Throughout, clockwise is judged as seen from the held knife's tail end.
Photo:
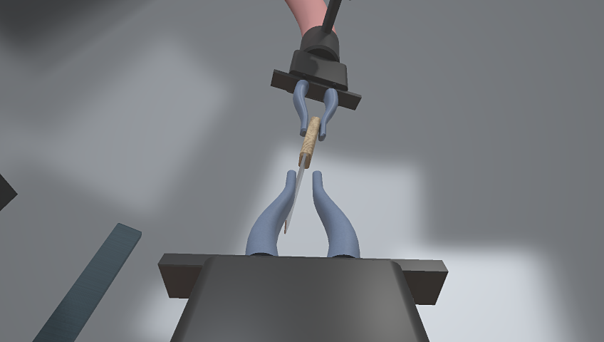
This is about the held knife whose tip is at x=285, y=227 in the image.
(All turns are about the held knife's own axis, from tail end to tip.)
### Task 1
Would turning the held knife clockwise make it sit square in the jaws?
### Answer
no

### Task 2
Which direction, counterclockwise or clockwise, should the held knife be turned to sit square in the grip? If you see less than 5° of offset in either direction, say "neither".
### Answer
counterclockwise
